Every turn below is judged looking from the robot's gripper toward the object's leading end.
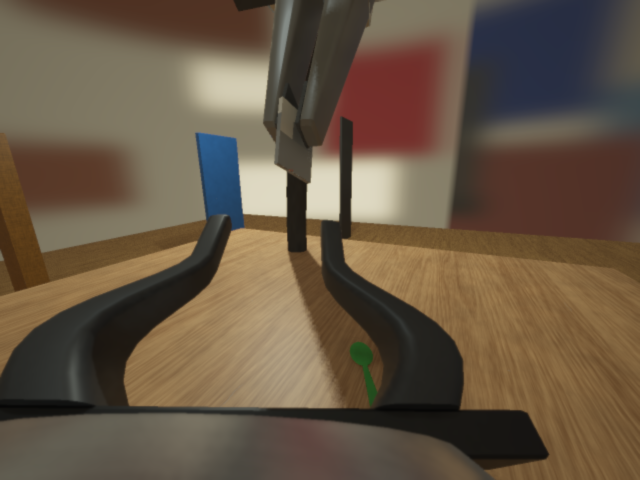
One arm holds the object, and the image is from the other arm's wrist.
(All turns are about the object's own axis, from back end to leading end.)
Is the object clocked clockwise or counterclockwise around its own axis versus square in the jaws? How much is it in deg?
19° clockwise
